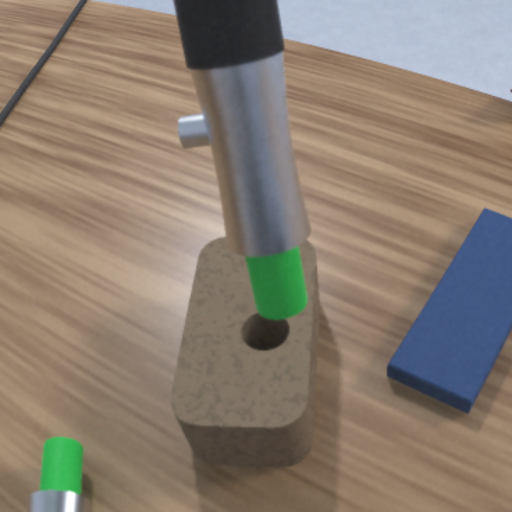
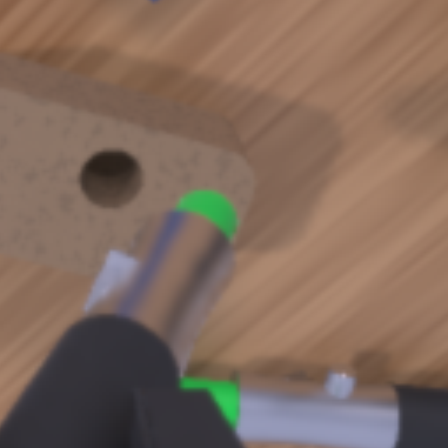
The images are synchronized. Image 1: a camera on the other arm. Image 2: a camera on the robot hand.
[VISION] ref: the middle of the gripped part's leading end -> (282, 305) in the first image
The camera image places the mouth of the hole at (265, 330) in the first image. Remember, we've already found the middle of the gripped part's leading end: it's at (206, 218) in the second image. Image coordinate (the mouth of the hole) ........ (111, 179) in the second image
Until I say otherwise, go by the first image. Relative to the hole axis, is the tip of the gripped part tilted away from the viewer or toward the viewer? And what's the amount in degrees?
Toward, 20 degrees
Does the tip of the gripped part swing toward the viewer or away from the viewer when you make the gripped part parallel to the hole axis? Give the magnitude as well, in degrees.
Away, 20 degrees
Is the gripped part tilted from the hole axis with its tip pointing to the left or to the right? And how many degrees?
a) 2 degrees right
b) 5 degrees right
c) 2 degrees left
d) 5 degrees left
a
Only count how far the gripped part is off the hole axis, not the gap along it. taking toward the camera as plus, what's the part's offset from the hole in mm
+17 mm
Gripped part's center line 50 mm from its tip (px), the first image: (244, 105)
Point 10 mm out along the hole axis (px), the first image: (261, 309)
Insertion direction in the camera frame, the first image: [0.05, 0.63, 0.77]
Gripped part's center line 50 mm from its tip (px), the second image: (136, 339)
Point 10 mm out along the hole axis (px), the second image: (113, 196)
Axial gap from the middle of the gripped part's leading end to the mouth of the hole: 3.2 cm
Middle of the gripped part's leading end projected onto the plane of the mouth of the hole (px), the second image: (189, 159)
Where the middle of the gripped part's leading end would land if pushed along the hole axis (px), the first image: (293, 375)
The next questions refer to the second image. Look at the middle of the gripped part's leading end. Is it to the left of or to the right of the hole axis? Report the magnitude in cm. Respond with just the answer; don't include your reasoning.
Right, 1.8 cm
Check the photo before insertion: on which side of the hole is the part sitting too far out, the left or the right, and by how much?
The right, 18 mm
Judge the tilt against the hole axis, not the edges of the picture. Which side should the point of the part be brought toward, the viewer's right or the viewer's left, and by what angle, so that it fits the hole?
The viewer's left, 19°
